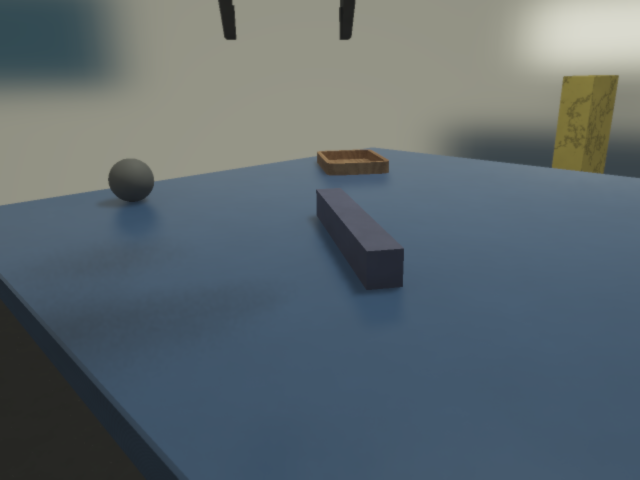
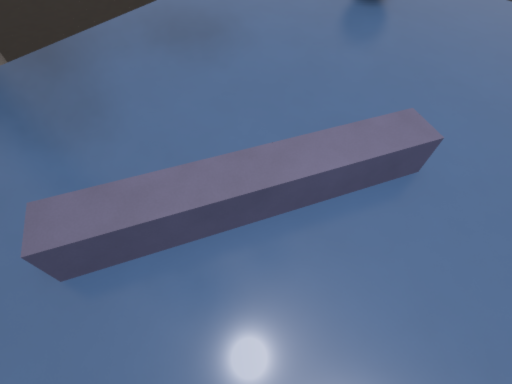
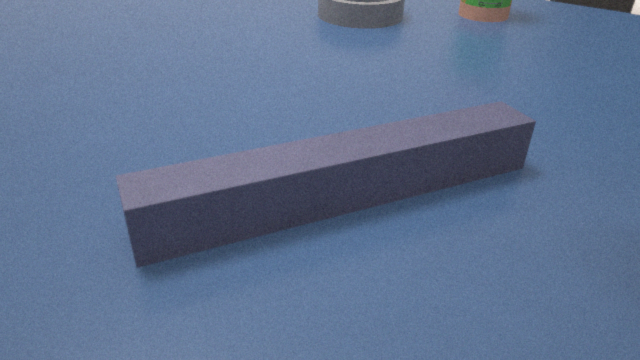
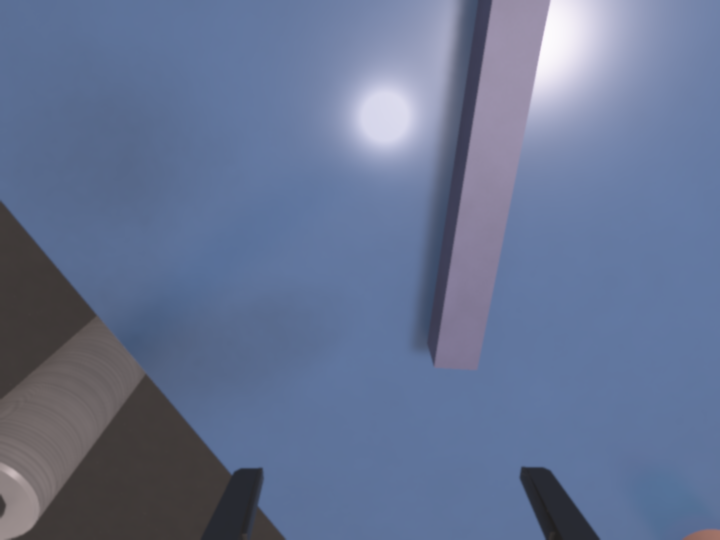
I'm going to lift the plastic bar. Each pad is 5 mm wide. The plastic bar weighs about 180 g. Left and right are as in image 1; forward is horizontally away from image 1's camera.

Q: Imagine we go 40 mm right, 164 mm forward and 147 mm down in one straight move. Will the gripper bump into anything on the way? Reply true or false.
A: false
